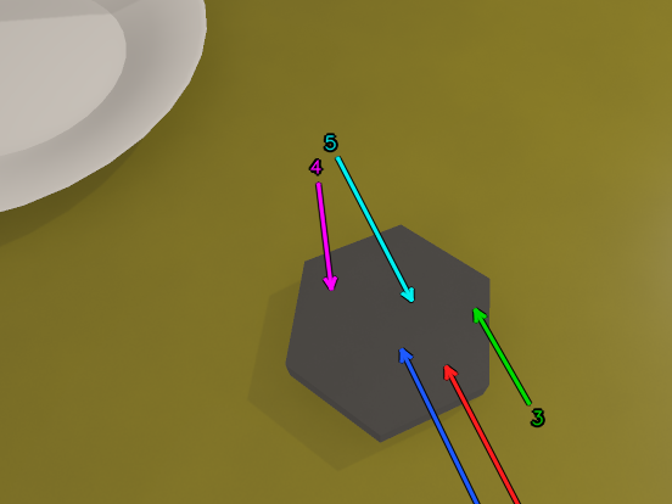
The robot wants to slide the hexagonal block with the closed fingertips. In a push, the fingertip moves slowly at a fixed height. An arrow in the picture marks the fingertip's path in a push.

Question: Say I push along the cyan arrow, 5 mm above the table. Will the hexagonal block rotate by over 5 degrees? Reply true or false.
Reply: true
